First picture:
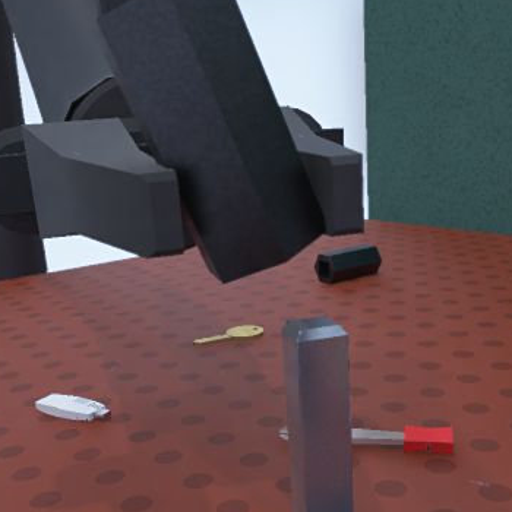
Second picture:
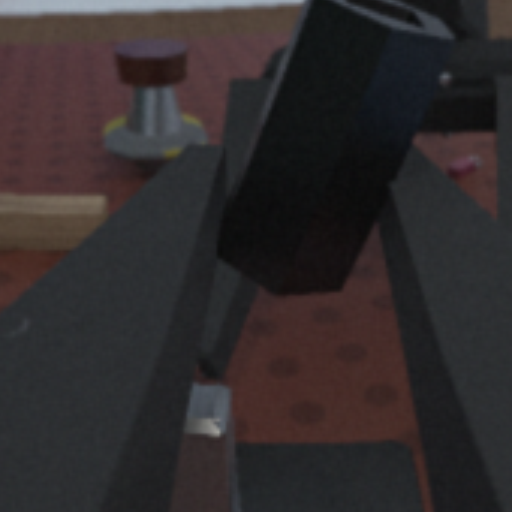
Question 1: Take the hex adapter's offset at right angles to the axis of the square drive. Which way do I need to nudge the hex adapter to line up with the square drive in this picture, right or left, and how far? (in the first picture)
Right, 8.9 mm
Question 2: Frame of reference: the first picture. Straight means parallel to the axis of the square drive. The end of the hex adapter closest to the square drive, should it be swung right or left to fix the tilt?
It should be swung left.
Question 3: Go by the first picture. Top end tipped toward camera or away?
toward
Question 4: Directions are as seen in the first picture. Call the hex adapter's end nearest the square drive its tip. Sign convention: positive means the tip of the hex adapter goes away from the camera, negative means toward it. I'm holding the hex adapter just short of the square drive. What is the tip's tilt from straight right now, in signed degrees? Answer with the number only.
4.9
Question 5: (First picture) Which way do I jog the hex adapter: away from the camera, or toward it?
away
